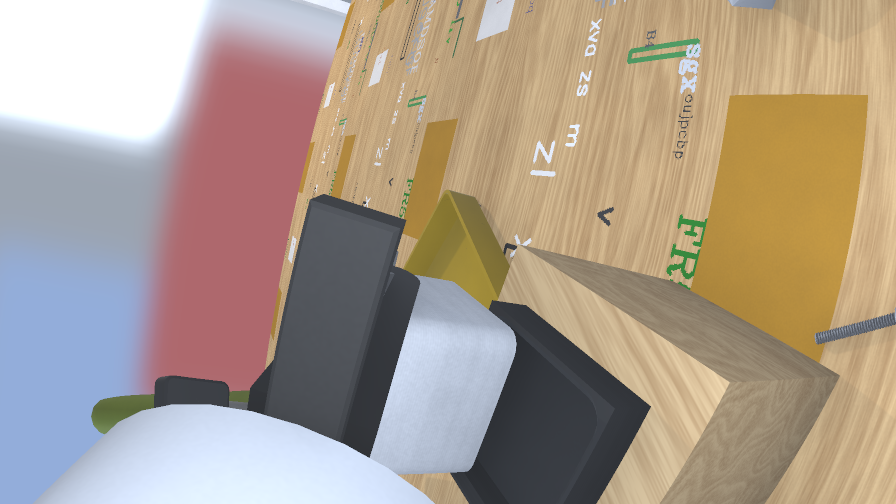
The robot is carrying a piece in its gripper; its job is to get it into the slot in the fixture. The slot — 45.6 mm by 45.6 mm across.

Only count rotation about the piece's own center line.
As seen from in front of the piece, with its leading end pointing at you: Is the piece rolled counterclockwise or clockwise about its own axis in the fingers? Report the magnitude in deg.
clockwise, 3°

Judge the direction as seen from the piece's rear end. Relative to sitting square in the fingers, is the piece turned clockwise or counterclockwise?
counterclockwise

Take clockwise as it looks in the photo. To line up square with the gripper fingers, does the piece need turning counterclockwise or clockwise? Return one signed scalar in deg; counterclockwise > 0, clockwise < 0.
-3

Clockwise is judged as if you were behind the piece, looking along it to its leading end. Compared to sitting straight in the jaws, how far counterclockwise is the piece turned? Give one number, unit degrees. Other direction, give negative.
3
